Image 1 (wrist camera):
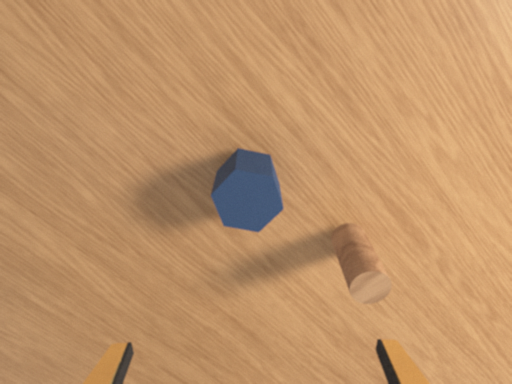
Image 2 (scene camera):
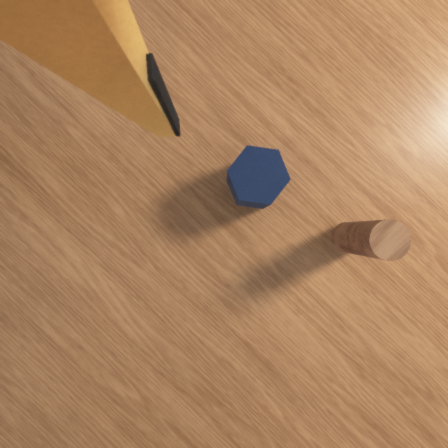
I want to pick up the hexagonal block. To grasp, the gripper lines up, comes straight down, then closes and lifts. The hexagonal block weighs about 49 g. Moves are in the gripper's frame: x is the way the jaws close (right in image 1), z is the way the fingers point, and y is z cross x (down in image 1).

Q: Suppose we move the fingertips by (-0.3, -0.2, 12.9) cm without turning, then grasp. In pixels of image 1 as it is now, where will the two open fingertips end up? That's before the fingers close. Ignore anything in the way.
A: (187, 188) and (312, 187)

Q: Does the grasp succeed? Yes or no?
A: Yes
